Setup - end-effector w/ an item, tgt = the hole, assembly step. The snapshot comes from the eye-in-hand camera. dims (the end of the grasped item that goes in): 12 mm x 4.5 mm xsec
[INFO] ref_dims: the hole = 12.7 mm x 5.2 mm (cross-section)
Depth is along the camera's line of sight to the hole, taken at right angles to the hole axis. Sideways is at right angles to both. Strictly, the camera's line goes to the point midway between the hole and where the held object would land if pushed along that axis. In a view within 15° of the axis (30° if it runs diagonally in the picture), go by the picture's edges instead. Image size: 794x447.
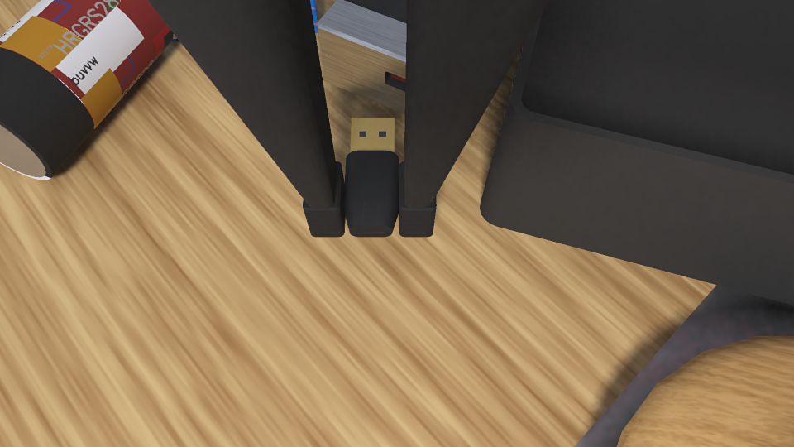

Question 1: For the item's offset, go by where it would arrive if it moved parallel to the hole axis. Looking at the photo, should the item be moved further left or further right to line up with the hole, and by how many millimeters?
Further right, 1.1 mm
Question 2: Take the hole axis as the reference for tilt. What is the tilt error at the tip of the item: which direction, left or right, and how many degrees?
Left, 27°
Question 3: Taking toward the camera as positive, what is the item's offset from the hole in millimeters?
1.3 mm
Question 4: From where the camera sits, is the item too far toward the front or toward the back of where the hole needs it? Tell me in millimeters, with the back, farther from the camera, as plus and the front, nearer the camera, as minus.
-1.3 mm
